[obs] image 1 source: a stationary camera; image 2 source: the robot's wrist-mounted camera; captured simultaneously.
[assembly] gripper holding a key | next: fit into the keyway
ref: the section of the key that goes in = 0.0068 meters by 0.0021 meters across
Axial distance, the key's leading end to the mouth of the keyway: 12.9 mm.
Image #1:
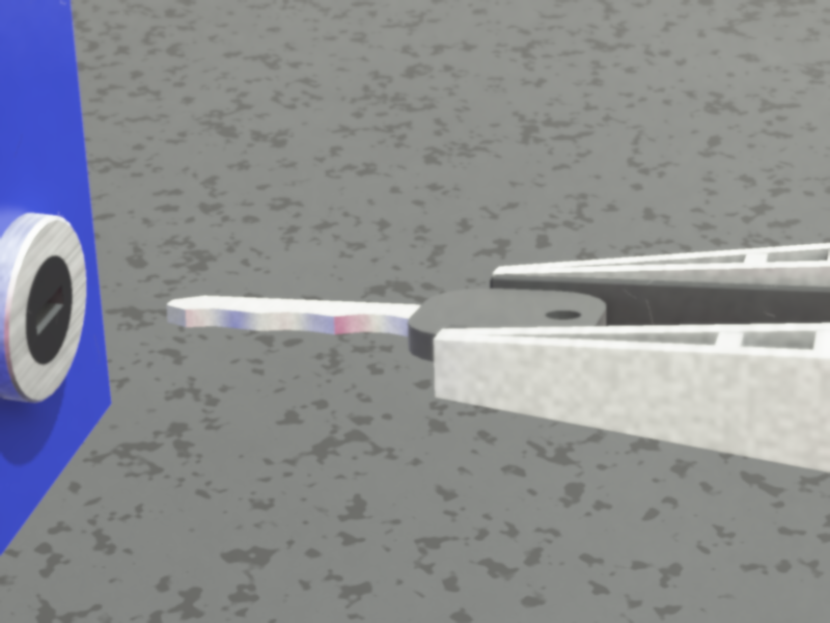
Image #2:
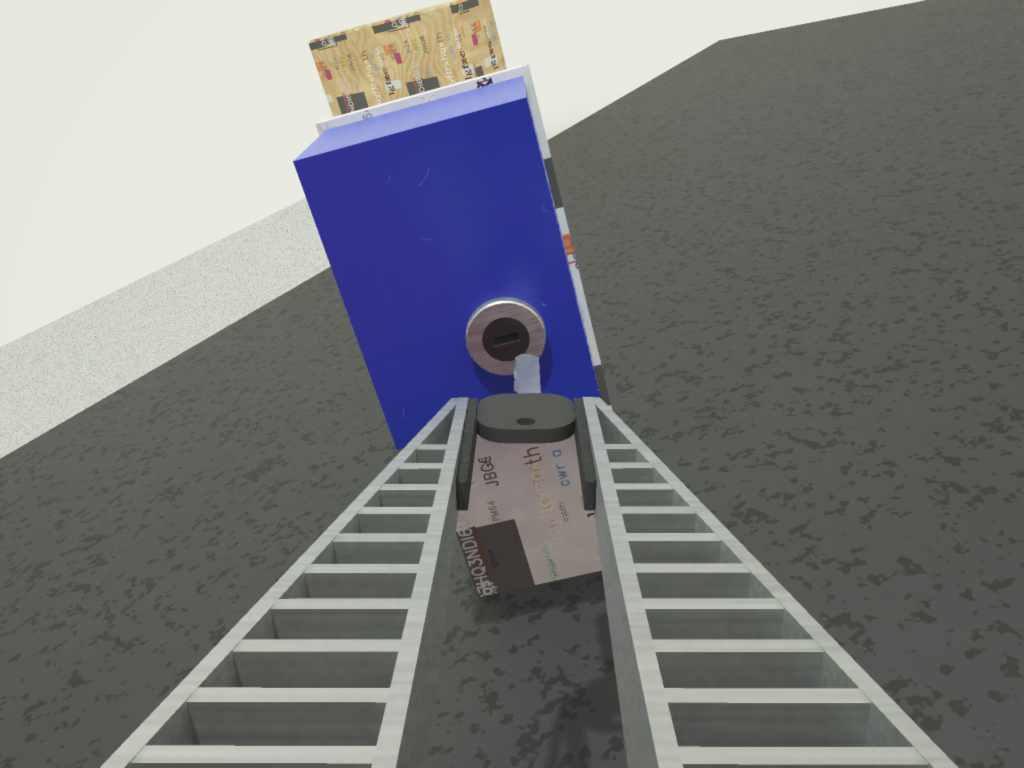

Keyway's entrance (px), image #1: [49, 309]
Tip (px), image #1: [170, 311]
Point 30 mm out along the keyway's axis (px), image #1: [298, 341]
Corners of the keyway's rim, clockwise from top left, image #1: [61, 285], [63, 304], [37, 335], [34, 315]
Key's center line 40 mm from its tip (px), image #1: [507, 326]
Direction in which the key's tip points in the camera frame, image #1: [-0.97, -0.04, 0.25]
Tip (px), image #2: [525, 357]
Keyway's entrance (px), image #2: [505, 339]
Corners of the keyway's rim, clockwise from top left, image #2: [491, 338], [517, 331], [520, 340], [494, 347]
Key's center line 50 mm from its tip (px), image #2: [525, 435]
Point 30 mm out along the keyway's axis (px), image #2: [506, 387]
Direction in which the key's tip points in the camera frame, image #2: [0.01, -0.34, 0.94]
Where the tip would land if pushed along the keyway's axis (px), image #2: [524, 338]
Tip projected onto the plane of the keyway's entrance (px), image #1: [67, 298]
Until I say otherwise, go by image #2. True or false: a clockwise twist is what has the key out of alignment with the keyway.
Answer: True
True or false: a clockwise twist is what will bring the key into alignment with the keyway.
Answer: False
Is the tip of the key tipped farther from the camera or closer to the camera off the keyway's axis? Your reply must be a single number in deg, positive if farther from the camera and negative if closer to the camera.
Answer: +5
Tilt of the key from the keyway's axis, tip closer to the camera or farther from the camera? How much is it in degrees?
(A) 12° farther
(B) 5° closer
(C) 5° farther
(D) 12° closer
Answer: C
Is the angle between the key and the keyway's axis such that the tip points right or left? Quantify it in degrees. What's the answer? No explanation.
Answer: Right, 1°
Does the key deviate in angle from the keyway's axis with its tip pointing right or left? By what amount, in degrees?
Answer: Right, 1°
